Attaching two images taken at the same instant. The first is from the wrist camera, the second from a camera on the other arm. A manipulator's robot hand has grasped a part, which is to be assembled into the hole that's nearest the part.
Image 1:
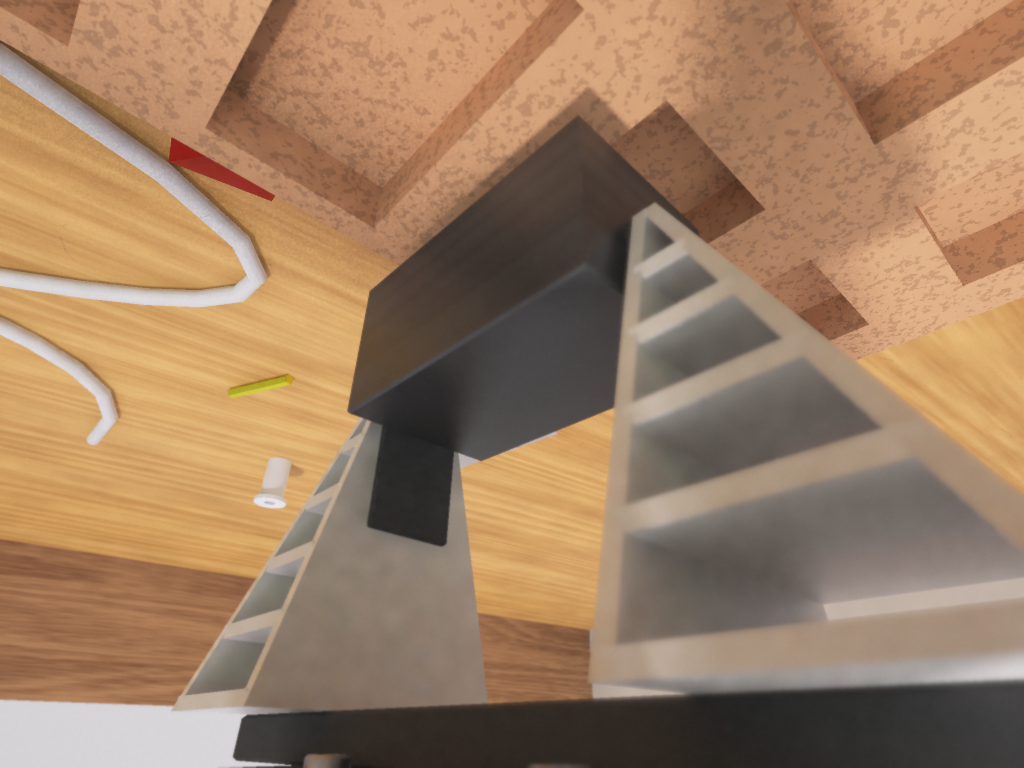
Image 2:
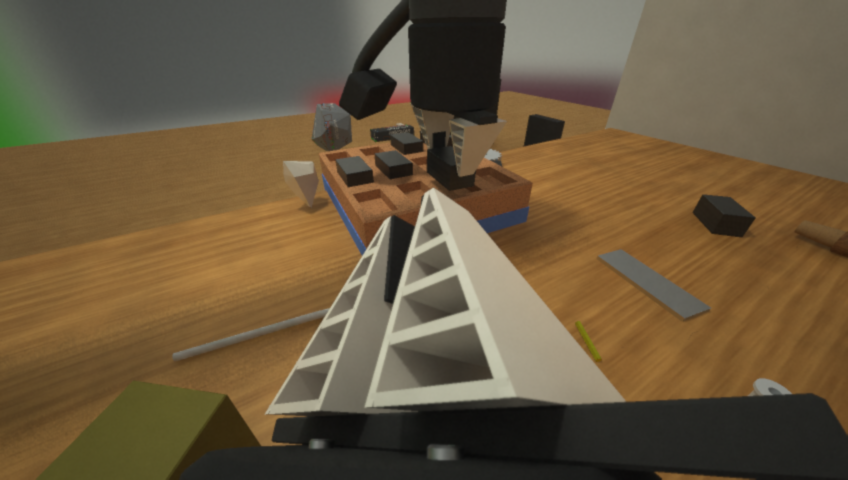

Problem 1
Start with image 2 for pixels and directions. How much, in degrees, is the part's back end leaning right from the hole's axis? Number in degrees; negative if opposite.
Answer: 2
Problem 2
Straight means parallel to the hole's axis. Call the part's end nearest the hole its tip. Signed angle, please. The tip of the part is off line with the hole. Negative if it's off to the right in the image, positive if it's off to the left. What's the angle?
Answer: 2°
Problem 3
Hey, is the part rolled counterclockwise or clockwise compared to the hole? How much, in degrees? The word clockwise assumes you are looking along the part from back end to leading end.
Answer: 1° clockwise
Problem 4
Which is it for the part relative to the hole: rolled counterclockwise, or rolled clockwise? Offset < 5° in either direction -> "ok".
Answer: ok
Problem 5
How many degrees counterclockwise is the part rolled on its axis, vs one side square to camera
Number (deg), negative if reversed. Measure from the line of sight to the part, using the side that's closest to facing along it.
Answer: 31
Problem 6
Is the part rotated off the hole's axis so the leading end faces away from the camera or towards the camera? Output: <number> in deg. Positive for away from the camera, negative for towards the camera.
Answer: 1
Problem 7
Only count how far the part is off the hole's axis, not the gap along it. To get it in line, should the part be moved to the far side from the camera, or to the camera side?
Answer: To the far side from the camera, 11.8 mm.
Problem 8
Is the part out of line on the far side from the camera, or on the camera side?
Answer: On the camera side, 11.8 mm.
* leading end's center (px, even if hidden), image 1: [521, 260]
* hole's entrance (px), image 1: [597, 244]
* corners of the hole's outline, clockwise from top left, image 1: [451, 274], [666, 100], [765, 209], [554, 334]
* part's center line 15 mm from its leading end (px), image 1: [520, 336]
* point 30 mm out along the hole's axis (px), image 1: [608, 386]
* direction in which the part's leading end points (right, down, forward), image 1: [0.02, -0.86, 0.50]
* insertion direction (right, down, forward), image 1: [0.01, -0.85, 0.53]
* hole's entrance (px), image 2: [457, 183]
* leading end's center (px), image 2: [449, 179]
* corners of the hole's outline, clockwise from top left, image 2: [434, 177], [456, 173], [482, 189], [458, 195]
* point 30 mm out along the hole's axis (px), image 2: [459, 155]
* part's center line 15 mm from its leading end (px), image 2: [450, 164]
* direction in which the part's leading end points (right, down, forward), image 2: [-0.02, 0.82, 0.57]
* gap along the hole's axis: 9.4 mm
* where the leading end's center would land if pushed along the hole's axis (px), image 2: [448, 187]
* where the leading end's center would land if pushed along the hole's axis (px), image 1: [522, 220]
